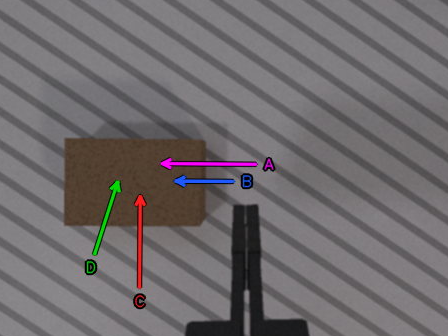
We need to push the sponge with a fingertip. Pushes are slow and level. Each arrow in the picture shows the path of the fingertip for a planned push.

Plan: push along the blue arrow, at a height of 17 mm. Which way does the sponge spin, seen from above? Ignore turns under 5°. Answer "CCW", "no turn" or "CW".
no turn

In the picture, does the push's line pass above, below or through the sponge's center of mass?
Through it

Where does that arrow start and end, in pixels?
From [232, 181] to [176, 181]
